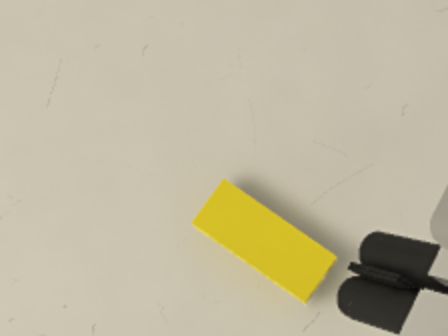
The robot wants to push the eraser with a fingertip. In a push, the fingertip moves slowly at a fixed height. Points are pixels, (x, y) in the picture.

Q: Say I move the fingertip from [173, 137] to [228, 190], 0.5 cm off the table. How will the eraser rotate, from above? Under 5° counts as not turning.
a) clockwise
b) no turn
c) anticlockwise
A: b
